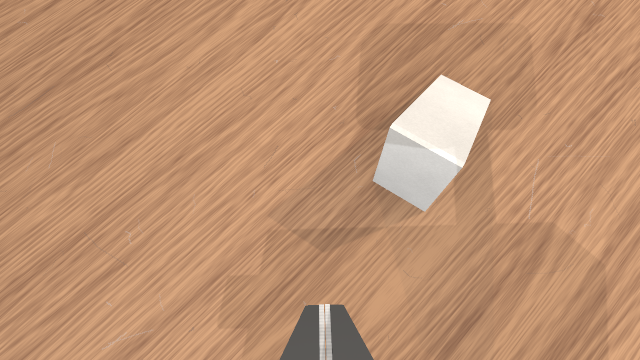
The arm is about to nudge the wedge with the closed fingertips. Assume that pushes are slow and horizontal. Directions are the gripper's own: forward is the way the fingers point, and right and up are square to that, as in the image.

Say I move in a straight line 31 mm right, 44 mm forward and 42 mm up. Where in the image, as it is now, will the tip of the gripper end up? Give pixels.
[411, 116]

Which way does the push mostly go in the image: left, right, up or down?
up

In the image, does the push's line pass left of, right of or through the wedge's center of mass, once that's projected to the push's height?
Left of it

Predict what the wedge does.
It slides, and turns clockwise by about 10° (seen from above).

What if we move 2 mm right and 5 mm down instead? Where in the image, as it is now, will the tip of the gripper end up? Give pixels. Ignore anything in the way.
[331, 323]
